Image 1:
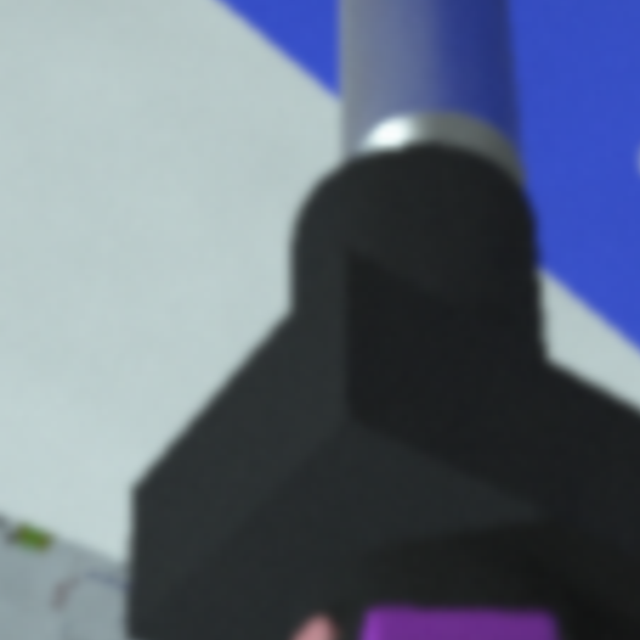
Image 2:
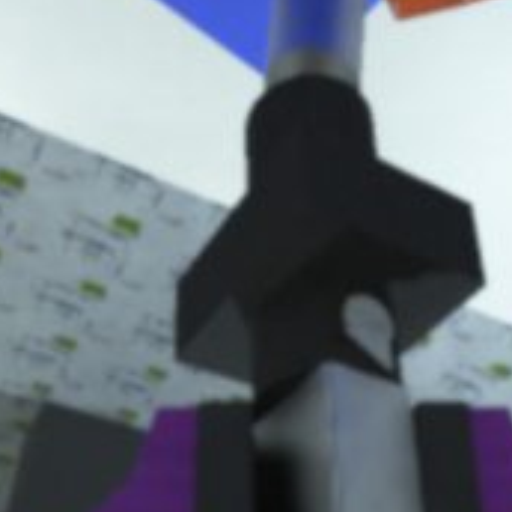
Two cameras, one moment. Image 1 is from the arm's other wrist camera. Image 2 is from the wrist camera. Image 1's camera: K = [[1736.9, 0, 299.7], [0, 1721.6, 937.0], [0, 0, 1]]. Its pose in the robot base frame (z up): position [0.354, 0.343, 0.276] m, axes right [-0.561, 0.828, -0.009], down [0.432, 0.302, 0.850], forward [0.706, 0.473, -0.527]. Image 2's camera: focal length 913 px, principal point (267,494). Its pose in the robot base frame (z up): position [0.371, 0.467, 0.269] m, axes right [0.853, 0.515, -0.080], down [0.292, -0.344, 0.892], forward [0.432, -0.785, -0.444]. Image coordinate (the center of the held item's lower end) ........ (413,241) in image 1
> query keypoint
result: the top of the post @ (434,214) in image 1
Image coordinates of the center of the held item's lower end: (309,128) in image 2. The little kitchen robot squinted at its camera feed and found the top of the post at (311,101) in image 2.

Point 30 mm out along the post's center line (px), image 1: (450,518)
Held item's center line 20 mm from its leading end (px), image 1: (423,464)
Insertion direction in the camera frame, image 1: [0.01, -0.85, 0.53]
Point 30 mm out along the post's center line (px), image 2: (296,280)
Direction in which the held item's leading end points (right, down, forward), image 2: [-0.03, -0.89, 0.46]
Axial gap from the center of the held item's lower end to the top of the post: 3.1 mm
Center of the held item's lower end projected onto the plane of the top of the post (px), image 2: (310,111)
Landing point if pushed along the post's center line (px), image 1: (412,213)
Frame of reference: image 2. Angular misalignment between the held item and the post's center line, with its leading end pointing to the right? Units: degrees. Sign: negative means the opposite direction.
-6.1
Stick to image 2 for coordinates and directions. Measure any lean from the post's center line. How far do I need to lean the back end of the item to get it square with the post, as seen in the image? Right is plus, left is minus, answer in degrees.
-6.1°
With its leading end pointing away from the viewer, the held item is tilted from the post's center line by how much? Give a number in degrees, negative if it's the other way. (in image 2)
1.1
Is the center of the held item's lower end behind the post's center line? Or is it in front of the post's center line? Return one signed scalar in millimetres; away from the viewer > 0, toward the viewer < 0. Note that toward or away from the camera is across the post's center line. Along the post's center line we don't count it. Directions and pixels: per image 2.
1.6
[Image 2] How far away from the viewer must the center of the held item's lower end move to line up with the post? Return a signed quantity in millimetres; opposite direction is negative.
-1.6
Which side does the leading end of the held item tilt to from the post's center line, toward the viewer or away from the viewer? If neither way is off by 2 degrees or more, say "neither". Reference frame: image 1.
Toward
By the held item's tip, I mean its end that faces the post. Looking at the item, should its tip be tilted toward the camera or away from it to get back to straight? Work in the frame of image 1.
away
